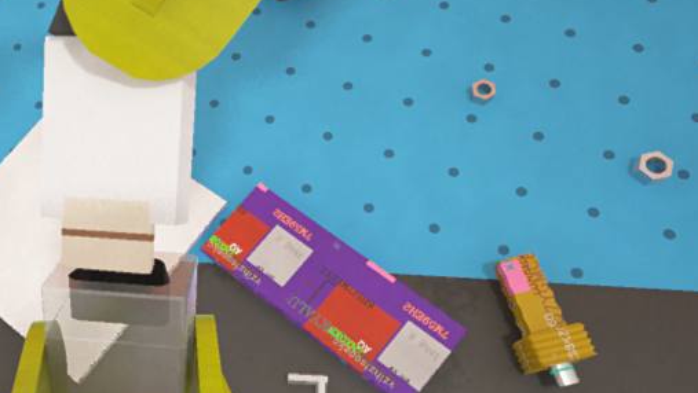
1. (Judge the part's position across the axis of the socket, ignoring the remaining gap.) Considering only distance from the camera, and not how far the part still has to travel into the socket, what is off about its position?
It is too close to the camera
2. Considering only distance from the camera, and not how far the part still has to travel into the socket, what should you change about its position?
Move it farther from the camera
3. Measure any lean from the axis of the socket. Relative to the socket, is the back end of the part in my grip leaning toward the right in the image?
Yes
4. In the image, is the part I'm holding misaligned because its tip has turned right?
No
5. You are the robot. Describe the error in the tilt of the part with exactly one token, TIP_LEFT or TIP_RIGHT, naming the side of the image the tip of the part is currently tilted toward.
TIP_LEFT
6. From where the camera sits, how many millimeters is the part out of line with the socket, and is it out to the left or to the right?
1.5 mm, to the left
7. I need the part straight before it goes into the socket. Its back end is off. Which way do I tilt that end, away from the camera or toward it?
Toward the camera.
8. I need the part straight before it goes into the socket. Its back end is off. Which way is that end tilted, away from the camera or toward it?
Away from the camera.
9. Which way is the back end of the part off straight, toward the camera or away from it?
Away from the camera, by 19°.
